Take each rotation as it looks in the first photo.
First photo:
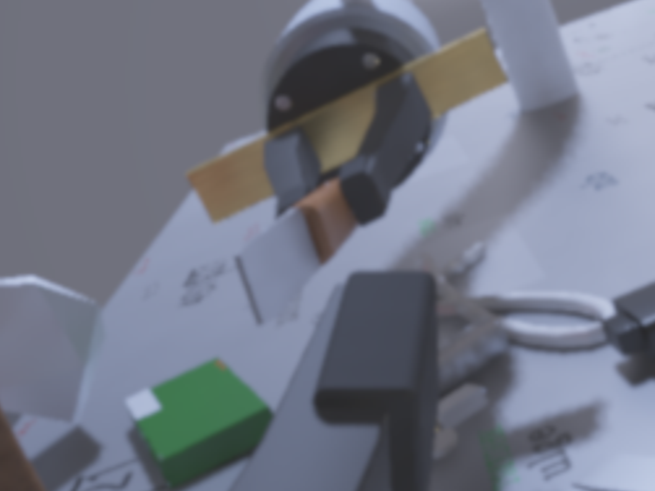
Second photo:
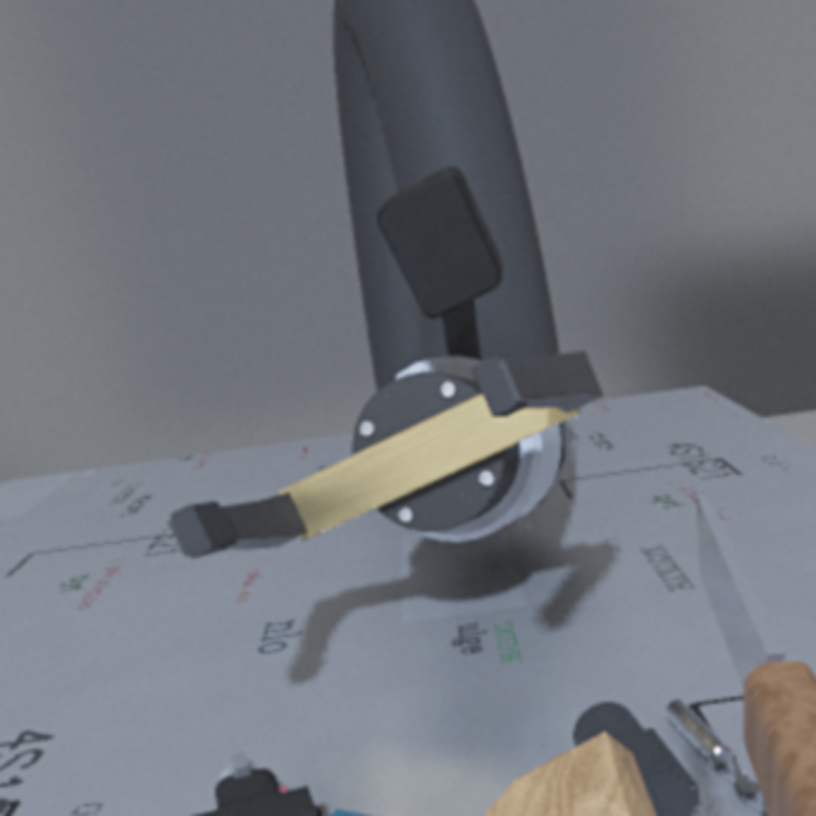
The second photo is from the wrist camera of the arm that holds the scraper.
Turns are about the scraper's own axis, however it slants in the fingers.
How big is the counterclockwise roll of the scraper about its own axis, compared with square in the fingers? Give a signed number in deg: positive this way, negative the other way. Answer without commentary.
-7
